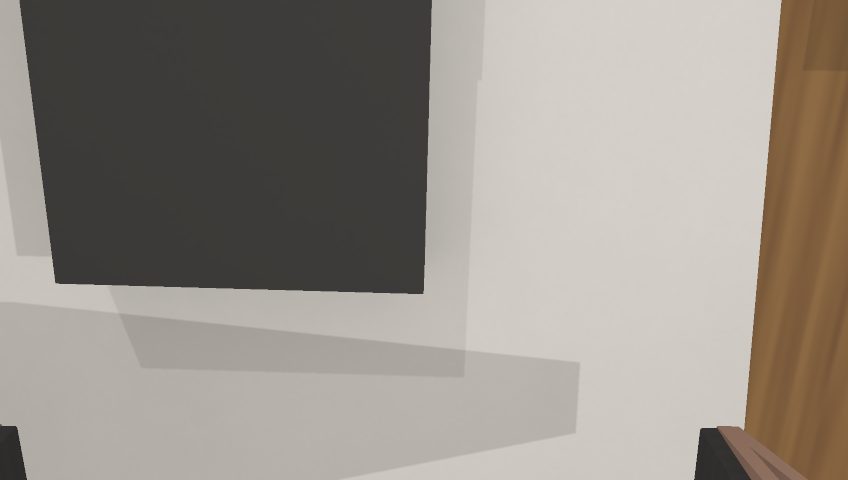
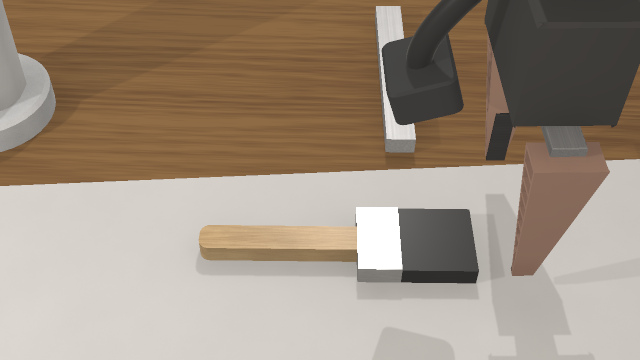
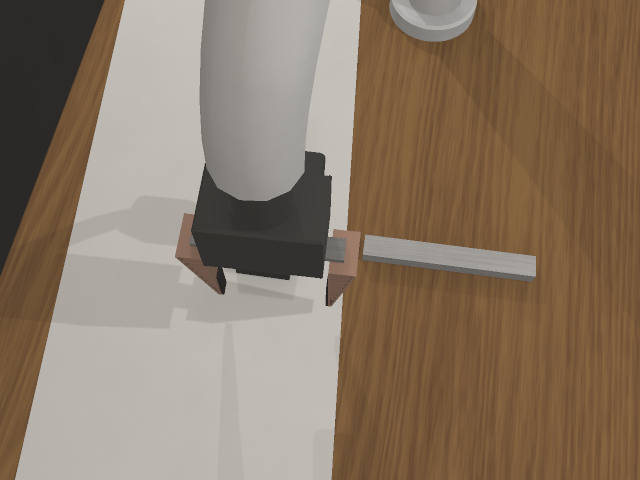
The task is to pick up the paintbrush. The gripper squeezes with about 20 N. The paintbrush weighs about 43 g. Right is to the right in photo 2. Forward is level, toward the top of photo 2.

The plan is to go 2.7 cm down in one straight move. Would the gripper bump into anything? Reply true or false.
true
